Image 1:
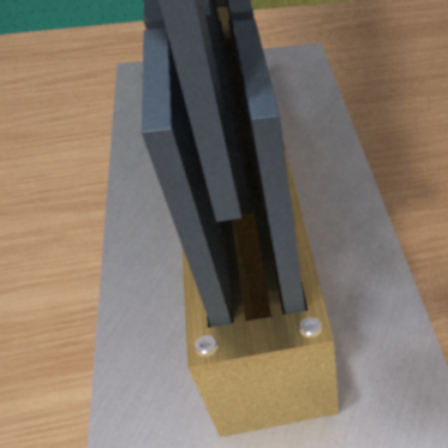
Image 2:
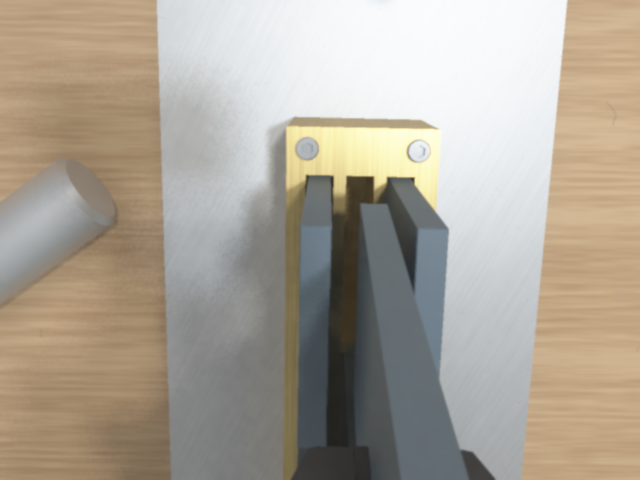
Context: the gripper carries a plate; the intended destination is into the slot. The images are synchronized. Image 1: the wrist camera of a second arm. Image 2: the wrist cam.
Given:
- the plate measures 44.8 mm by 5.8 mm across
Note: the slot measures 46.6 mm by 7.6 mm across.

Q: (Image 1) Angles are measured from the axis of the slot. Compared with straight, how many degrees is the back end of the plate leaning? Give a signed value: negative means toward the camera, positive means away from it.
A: +3.4°

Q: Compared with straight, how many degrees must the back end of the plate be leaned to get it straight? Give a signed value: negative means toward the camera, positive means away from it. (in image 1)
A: -3.4°

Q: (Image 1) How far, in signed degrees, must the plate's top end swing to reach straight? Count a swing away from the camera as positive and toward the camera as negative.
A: -3.4°

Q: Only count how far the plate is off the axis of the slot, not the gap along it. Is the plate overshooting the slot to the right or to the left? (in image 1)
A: left
